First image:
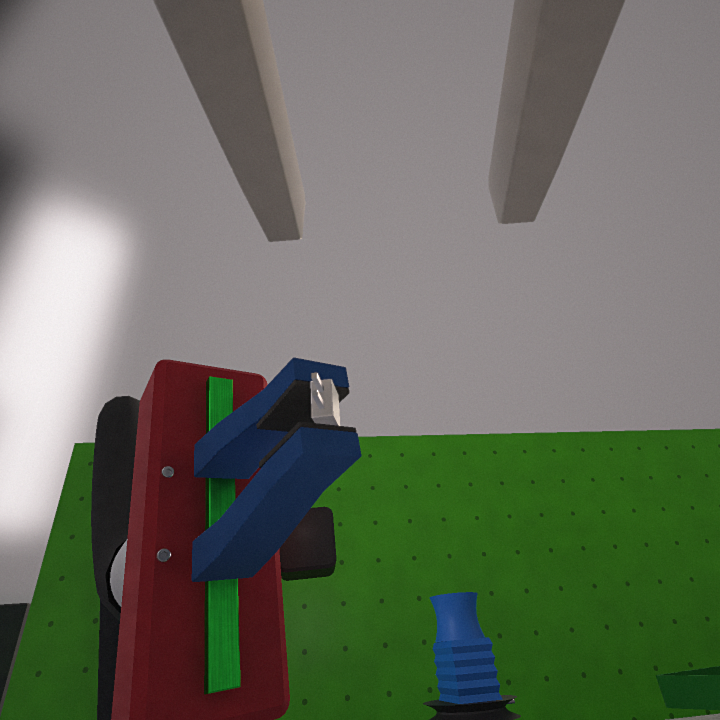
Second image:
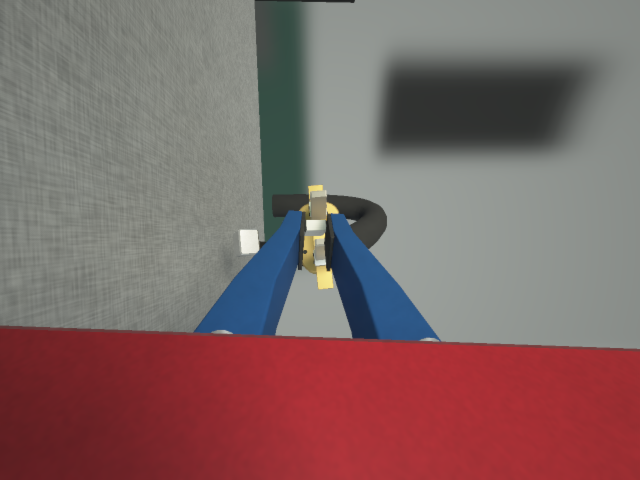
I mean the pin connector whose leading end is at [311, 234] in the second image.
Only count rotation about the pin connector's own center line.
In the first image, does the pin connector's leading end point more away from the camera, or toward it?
Toward

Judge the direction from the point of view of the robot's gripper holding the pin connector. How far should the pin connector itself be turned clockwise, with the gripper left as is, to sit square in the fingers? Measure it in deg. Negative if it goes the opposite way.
6

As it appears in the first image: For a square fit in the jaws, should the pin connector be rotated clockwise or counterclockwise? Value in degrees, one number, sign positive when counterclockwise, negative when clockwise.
6
